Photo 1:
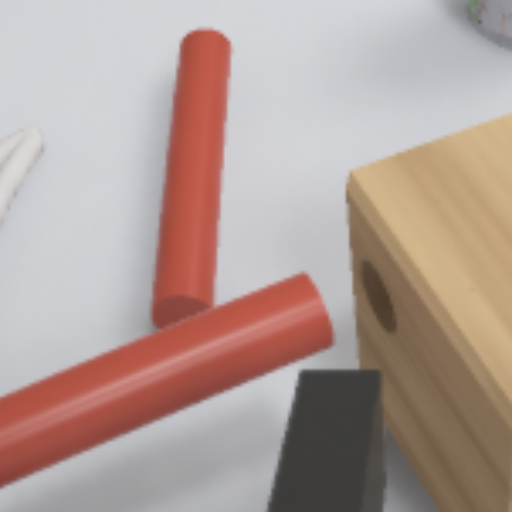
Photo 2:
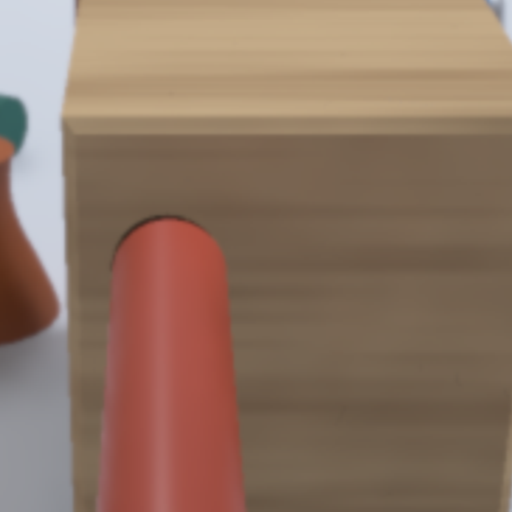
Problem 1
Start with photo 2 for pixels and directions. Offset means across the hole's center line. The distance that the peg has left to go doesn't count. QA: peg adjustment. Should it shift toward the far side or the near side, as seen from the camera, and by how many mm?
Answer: Far side, 3.6 mm
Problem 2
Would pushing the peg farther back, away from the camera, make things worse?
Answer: No
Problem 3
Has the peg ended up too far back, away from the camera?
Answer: No
